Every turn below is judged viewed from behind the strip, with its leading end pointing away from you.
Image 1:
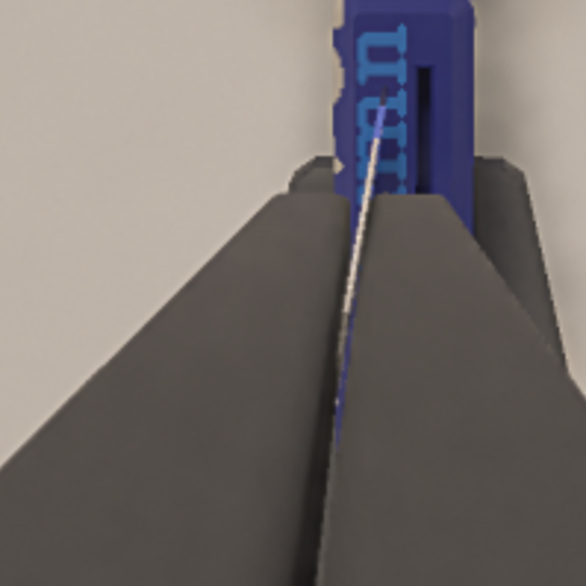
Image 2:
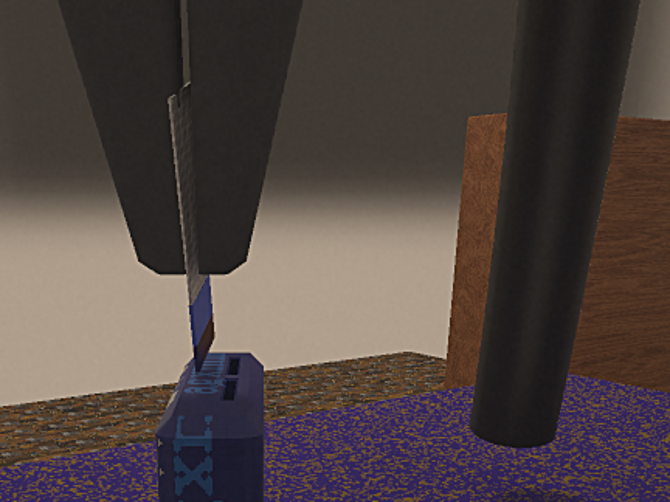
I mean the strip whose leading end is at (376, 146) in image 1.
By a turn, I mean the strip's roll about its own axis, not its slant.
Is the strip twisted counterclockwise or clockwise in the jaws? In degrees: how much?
8 deg clockwise
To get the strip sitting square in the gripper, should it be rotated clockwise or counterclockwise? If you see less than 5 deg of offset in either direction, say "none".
Counterclockwise
